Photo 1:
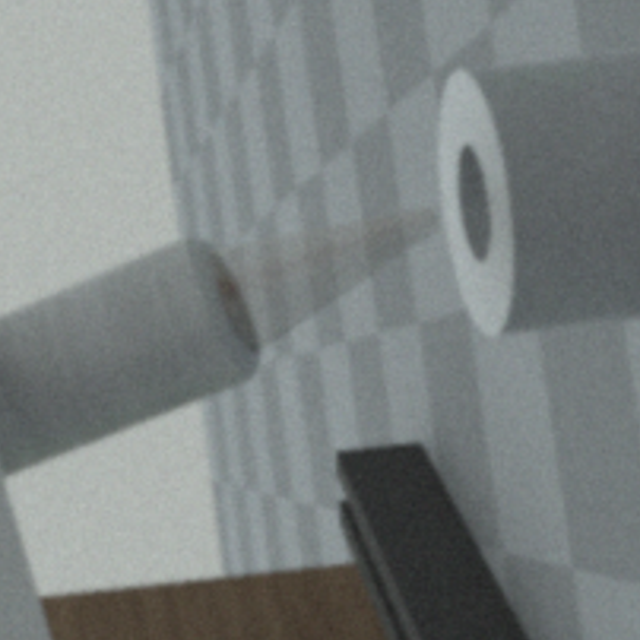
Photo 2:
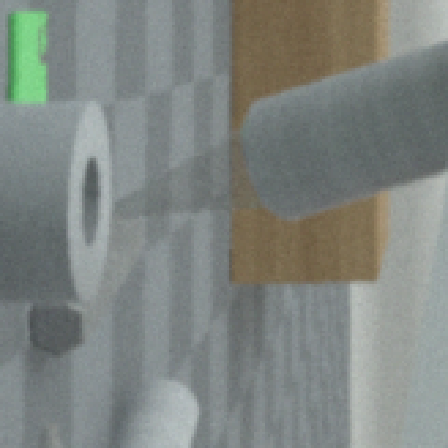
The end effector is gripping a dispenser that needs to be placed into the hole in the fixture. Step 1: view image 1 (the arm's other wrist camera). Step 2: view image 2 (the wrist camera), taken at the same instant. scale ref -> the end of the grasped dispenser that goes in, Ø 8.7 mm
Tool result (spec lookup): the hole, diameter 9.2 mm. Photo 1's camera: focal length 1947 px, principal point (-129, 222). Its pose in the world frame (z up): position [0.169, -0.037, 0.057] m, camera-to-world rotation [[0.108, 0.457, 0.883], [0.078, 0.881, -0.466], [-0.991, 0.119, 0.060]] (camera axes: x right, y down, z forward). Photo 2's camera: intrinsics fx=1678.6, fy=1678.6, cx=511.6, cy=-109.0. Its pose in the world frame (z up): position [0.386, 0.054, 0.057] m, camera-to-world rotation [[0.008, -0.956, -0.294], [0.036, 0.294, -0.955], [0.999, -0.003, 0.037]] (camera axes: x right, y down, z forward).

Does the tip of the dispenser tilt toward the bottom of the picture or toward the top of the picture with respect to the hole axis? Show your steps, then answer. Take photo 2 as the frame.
Tip at (118, 209)
30 mm back along its center line: (385, 125)
If it were straight, that would be at (411, 206)
The difference has a component of 79.6 px toward the top of the picture
At about 10.01 px/mm, that's 79.6 / 10.01 = 8.0 mm
Its back end leans asin(8.0 / 30) = 15° that way, so its tip points toward the bottom of the picture
=> down
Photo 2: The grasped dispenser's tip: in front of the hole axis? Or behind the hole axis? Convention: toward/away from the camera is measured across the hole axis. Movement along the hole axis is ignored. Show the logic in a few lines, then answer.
Photo 2: tip at (118, 209), hole at (91, 201)
Photo 1: tip at (437, 217), hole at (473, 203)
Let g be the gap along the axis, d the offset away from photo 2's camera, and s the offset downward in photo 2
s ≈ 0.8 mm
In photo 2 it looks 2.8 mm out along the axis: 0.98 g + 0.2 d = 2.8
In photo 1 it looks 0.7 mm across the axis (down is positive): -1.0 d + 0.02 s = 0.7
Solving: g = 3.0 mm, d = -0.7 mm
=> in front
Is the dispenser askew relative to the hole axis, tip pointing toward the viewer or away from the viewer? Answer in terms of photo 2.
away
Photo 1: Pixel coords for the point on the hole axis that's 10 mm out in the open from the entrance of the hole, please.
(342, 218)
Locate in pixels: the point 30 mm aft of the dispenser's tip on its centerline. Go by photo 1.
(83, 363)
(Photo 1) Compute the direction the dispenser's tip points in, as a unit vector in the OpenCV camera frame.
[0.86, -0.39, -0.32]
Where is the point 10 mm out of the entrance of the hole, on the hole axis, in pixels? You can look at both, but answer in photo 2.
(188, 200)
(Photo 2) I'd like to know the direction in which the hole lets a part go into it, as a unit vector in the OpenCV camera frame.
[-1.00, 0.00, -0.04]
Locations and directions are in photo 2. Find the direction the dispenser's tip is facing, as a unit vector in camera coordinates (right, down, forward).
[-0.93, 0.32, 0.20]
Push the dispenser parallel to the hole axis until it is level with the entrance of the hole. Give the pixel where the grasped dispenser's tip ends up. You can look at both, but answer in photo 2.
(89, 209)
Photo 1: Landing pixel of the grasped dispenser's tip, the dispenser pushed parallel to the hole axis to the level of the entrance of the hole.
(477, 212)
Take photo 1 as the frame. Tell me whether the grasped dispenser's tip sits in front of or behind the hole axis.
in front
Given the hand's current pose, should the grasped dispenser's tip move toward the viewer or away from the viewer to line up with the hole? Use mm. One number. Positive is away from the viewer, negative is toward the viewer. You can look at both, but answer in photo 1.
0.8
